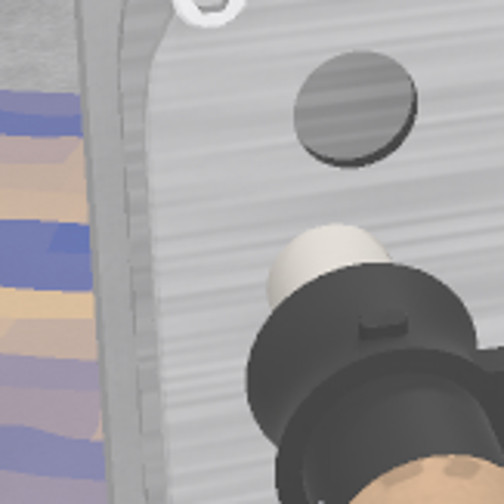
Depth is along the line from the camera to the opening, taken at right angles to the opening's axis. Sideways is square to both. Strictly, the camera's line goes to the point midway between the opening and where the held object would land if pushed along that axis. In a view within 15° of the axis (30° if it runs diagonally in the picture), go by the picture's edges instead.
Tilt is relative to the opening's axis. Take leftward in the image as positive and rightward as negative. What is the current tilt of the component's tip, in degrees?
-3°
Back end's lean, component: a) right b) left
b
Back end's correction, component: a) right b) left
a
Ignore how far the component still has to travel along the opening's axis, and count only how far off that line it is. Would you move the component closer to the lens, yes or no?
Yes
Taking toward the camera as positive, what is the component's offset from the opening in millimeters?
-1 mm
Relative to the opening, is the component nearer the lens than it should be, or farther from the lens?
Farther
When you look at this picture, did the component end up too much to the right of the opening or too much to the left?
left
